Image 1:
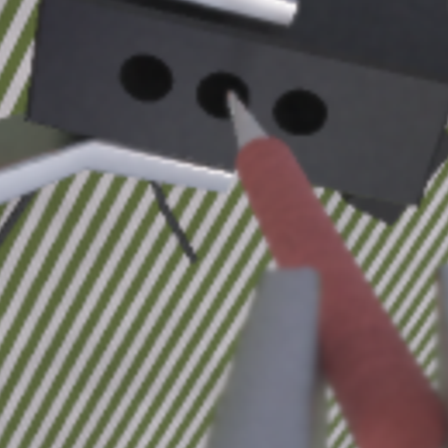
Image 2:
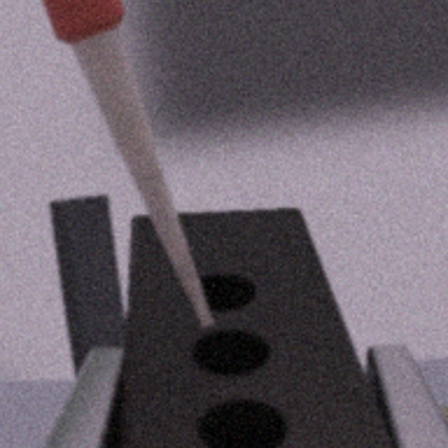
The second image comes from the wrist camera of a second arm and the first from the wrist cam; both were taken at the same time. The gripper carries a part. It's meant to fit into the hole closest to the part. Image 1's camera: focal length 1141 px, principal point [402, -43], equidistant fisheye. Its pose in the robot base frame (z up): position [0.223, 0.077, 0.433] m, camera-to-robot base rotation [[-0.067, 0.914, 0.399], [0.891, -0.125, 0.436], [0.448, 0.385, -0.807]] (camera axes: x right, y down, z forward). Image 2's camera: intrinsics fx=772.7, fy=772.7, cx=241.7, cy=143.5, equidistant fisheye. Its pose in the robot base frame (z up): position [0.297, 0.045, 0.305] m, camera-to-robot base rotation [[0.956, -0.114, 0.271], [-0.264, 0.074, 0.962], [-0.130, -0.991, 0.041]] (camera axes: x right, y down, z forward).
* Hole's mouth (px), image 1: [223, 96]
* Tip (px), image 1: [230, 95]
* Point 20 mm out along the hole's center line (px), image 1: [208, 168]
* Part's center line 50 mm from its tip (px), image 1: [287, 209]
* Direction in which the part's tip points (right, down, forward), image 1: [-0.27, -0.14, 0.95]
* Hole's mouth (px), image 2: [230, 352]
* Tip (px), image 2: [207, 324]
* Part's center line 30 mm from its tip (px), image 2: [104, 62]
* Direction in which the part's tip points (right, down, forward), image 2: [0.33, 0.92, 0.22]
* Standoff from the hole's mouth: 3.1 mm
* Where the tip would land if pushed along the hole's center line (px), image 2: [208, 347]
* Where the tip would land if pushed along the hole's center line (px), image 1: [232, 84]

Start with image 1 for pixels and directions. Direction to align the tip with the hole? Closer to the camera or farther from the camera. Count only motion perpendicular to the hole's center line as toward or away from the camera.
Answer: Farther

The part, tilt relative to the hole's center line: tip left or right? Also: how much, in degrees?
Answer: Left, 9.8°

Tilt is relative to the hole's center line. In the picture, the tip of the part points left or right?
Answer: left

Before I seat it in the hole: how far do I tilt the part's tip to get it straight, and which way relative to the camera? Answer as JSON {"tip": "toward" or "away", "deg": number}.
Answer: {"tip": "toward", "deg": 18.3}

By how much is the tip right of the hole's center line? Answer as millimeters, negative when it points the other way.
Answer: 1.1

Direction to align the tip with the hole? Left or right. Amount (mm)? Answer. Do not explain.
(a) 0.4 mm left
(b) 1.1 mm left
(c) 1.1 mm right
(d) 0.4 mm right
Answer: b

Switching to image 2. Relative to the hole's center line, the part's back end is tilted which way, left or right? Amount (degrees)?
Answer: Left, 18.9°

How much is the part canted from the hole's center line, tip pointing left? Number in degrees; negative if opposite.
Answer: -18.9
